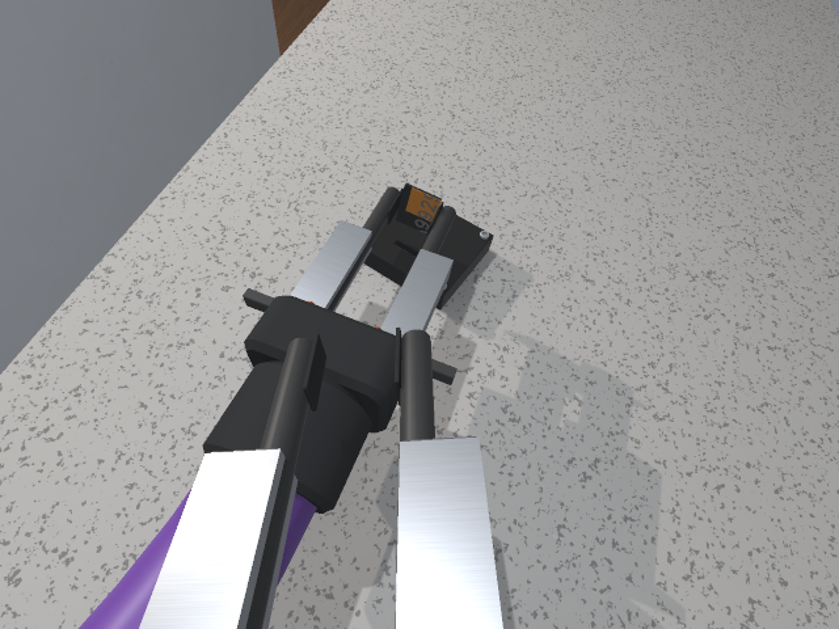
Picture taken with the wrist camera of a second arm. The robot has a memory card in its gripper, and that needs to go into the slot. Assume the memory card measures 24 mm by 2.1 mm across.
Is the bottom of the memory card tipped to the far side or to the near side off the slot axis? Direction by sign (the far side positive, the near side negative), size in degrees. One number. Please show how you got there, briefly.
Bottom at (412, 226)
30 mm back along its center line: (422, 193)
If it were straight, that would be at (416, 191)
The difference has a component of 0.9 px to the near side
At about 1.14 px/mm, that's 0.9 / 1.14 = 0.8 mm
Its upper end leans asin(0.8 / 30) = 2° that way, so its bottom points to the far side
Final answer: 2
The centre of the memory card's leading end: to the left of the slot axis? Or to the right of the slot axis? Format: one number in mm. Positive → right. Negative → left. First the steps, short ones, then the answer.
Bottom at (412, 226), slot at (411, 250)
Gap along the axis ≈ 23.7 mm
Pushed straight in, it lands at (409, 250)
Its miss has a component of 1.3 px left
Scale that way ≈ 1.42 px/mm
Offset = 1.3 / 1.42 = 0.9 mm
Final answer: -0.9
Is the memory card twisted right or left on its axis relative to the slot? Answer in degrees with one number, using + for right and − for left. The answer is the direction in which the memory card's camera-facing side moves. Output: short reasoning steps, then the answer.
Across its bottom, its midline runs from (396, 219) to (429, 234)
Matched to the slot, that would run from (398, 216) to (427, 236)
So it's rolled about 13° right
Final answer: 13
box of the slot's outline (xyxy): [394, 239, 428, 261]
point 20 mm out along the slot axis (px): (413, 230)
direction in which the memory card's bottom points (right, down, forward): [-0.21, 0.50, 0.84]
